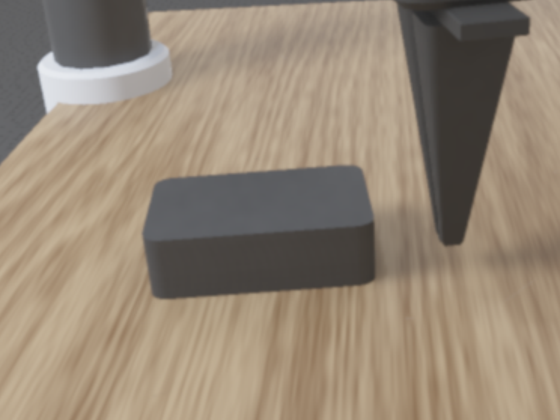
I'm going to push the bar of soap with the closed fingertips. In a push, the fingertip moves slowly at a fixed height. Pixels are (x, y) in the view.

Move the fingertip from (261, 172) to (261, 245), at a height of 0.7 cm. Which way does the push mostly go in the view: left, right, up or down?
down

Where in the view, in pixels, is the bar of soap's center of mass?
(260, 228)

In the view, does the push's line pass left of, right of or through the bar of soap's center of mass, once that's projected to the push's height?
Through it

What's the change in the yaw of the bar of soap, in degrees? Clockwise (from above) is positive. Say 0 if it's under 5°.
0
